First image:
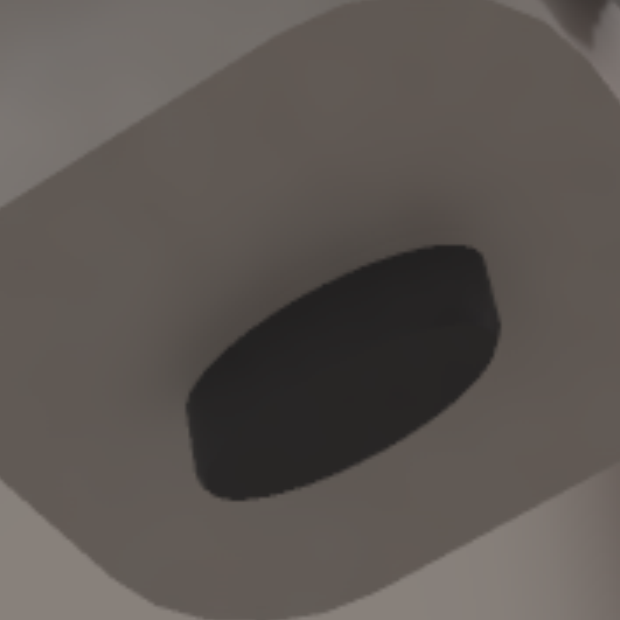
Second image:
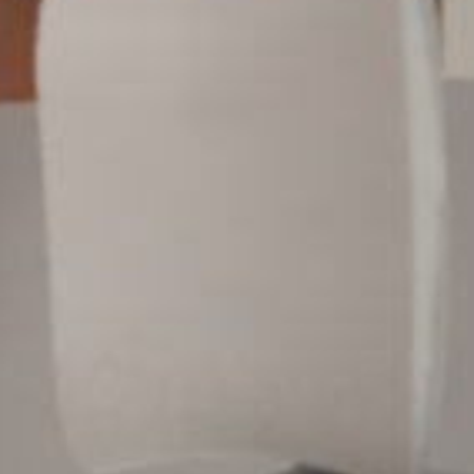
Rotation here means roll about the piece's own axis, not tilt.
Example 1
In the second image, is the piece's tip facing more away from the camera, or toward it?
away
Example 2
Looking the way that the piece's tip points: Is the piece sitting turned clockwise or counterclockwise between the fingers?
counterclockwise
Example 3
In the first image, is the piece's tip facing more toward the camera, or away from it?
toward
